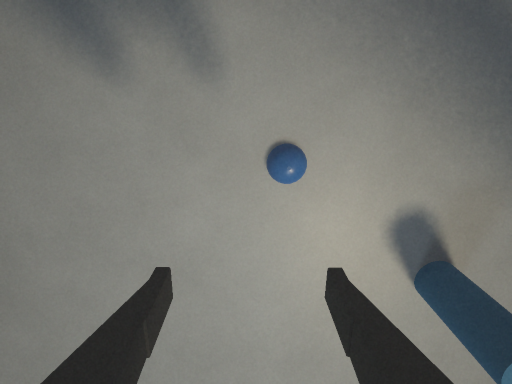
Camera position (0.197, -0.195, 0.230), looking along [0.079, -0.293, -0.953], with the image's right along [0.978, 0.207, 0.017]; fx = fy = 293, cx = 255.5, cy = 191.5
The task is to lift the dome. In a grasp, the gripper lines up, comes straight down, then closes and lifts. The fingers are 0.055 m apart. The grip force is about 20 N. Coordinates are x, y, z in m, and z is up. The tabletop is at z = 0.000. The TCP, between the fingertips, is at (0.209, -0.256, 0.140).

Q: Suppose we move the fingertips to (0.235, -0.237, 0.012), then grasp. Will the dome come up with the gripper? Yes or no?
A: No
